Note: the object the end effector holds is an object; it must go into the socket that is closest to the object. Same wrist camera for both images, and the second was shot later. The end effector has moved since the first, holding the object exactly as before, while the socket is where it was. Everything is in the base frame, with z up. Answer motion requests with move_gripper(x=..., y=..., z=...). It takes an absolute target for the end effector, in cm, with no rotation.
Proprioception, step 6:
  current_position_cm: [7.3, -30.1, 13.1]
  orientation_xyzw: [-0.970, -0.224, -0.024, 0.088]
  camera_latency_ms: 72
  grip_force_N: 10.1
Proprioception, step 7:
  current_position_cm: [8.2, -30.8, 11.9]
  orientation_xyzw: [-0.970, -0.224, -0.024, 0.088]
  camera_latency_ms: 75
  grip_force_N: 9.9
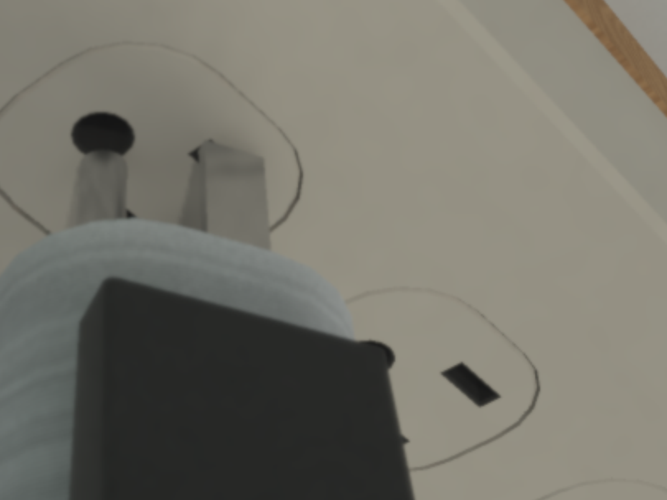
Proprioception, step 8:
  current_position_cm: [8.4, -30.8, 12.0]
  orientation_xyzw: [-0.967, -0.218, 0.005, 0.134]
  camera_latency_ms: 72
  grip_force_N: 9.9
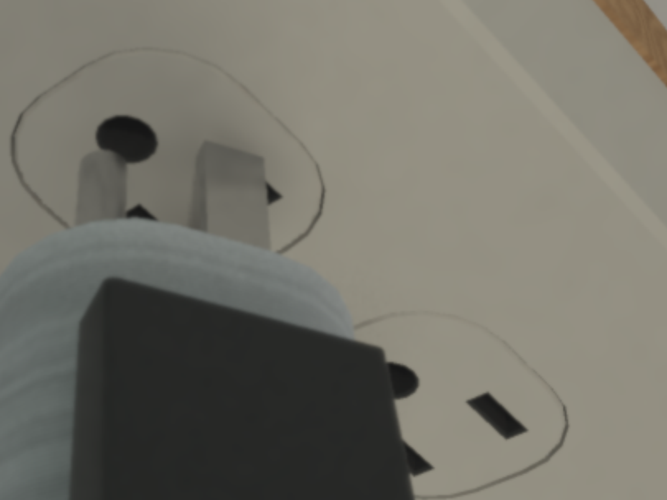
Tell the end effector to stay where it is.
move_gripper(x=8.4, y=-30.8, z=12.0)
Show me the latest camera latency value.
72 ms
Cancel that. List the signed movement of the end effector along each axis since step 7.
[0.2, 0.0, 0.1]
